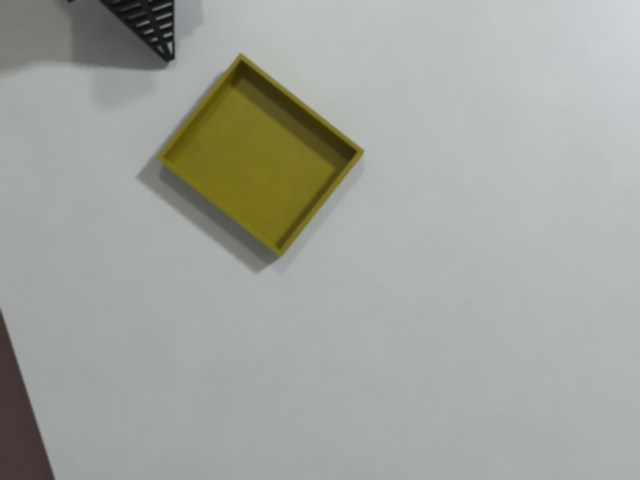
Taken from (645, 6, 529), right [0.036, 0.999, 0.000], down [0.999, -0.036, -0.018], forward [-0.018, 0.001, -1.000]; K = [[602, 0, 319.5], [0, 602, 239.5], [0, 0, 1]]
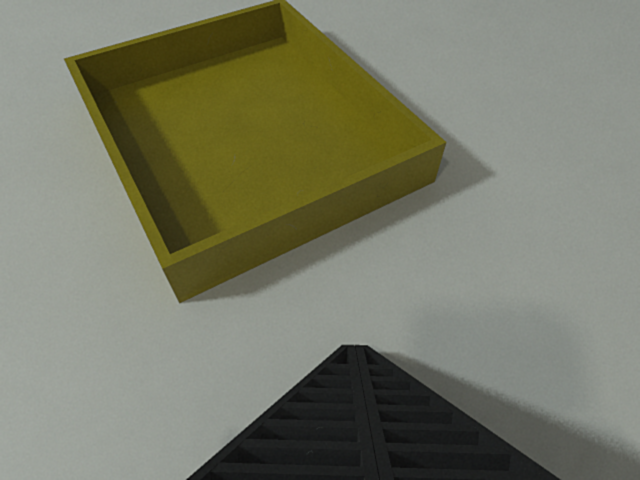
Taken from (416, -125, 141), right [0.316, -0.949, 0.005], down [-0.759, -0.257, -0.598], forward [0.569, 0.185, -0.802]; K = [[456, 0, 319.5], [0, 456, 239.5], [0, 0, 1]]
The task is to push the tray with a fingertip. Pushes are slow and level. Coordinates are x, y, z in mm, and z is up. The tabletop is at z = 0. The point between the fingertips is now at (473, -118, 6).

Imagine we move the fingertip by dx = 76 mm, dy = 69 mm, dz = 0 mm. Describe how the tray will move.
It slides along with almost no turn.
